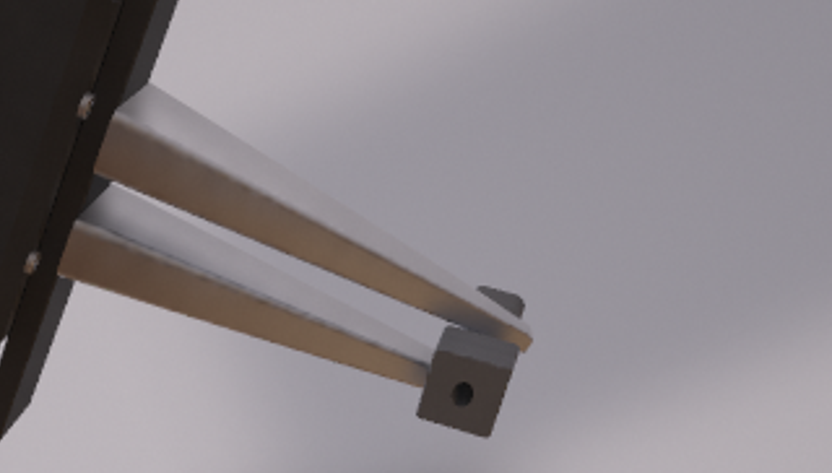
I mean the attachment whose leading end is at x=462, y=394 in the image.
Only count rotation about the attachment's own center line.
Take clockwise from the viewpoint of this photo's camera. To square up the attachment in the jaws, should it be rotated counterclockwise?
No
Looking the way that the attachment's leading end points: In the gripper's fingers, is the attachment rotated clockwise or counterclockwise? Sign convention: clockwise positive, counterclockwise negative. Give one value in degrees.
12
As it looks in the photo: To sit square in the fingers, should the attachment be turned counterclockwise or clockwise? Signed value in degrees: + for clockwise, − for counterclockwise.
12
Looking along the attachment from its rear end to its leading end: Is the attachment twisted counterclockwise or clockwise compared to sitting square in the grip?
Clockwise
